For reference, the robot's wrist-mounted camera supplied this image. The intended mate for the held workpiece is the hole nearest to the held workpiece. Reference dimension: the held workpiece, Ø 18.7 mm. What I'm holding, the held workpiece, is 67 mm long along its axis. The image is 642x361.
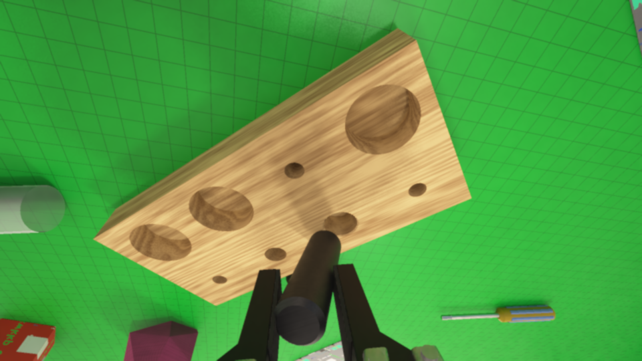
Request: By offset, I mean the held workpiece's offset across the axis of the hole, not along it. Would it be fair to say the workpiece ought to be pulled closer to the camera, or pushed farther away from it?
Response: pulled
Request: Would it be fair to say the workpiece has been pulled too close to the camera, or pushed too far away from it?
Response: pushed
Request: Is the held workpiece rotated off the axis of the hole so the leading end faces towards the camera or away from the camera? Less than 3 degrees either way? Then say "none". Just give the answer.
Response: away
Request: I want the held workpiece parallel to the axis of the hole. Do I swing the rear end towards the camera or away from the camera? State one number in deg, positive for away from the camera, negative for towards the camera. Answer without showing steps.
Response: 29
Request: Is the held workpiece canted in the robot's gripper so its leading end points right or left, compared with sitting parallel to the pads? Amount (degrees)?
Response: right, 13 degrees
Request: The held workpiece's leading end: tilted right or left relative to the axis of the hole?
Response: right
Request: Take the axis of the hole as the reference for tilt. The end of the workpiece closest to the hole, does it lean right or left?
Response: It leans right.
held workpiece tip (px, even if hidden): (325, 244)
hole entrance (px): (340, 224)
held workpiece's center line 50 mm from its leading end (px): (308, 295)
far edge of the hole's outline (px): (341, 235)
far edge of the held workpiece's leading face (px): (325, 256)
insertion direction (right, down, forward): [-0.06, -0.62, 0.78]
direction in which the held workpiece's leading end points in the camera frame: [0.15, -0.17, 0.97]
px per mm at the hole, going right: 1.7
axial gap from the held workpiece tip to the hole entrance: 7.7 mm
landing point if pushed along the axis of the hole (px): (324, 234)
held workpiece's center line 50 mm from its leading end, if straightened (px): (333, 337)
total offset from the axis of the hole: 12.0 mm
